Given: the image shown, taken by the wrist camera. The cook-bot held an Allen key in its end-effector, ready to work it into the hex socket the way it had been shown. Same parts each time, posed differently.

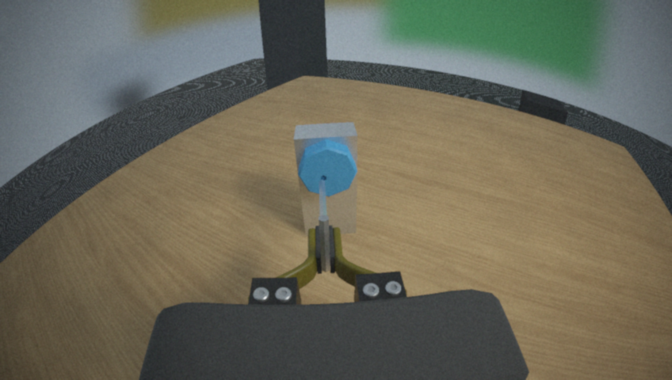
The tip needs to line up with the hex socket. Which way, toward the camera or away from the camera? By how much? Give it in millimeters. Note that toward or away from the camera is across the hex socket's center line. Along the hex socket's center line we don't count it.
away, 2.7 mm
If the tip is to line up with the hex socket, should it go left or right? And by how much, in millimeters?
right, 1.2 mm
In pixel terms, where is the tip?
[321, 182]
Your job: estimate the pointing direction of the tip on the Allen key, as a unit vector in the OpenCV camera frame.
[-0.06, -0.51, 0.86]

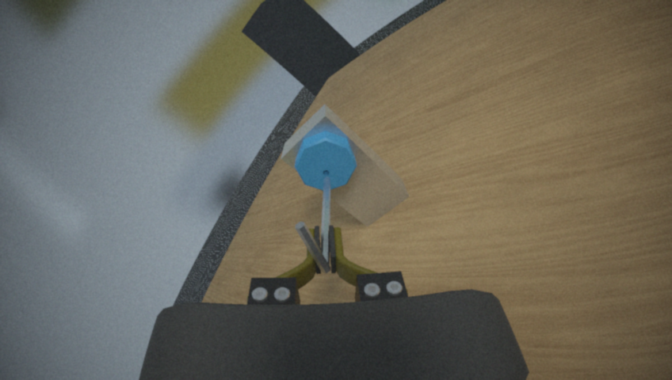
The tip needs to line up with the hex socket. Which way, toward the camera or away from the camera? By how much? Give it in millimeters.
toward, 2.1 mm
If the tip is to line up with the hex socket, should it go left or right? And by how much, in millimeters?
left, 0.5 mm
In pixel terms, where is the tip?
[327, 179]
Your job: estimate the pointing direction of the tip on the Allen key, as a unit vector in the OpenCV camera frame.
[-0.01, -0.55, 0.83]

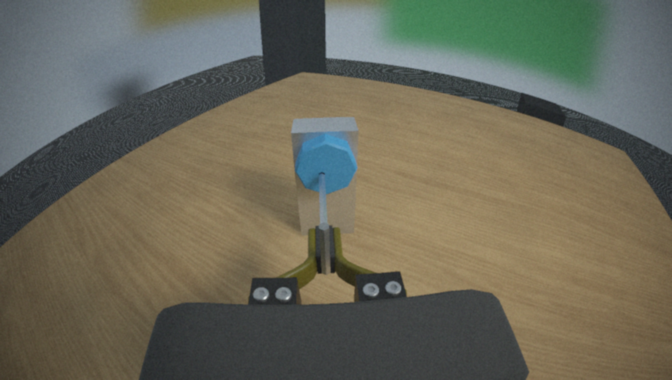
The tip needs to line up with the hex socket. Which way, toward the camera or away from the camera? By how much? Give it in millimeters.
0.0 mm
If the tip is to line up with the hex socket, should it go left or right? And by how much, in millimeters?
0.0 mm
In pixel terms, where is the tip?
[321, 176]
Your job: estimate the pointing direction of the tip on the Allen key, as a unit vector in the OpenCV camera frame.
[-0.06, -0.59, 0.81]
